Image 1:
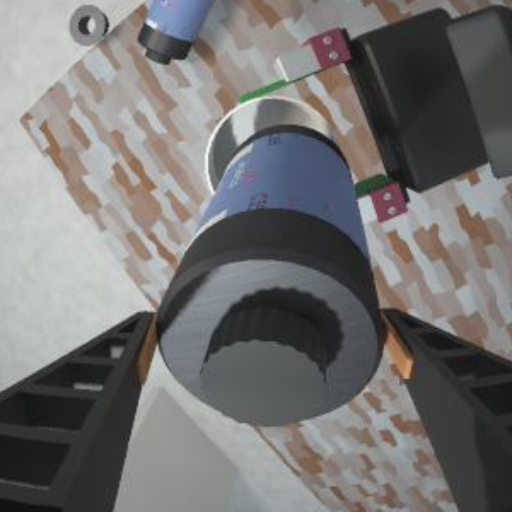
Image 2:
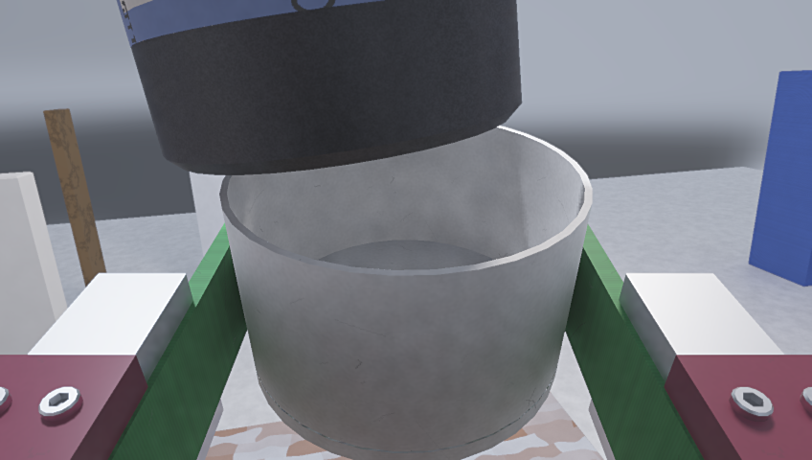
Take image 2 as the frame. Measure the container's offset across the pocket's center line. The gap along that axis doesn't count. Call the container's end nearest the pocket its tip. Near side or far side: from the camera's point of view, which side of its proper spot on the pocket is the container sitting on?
Near side
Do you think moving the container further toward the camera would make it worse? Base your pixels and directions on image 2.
Yes
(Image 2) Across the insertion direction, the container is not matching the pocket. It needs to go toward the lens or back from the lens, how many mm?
Back from the lens, 2.5 mm.
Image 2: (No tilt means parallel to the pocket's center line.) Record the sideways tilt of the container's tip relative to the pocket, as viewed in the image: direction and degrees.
Right, 7°
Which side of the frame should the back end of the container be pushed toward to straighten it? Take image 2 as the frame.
Right
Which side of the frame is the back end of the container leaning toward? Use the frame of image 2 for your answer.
Left
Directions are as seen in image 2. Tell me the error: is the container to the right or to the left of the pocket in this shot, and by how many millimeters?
To the left, 10.1 millimeters
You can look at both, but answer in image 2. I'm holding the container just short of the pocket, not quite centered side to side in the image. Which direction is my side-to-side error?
Leftward.
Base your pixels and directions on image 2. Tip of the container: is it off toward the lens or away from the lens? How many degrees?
Toward the lens, 11°
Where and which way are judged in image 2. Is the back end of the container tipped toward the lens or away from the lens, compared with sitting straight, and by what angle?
Away from the lens, 11°
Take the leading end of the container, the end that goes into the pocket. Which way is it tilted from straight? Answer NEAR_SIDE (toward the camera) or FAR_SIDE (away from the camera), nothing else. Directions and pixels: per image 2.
NEAR_SIDE
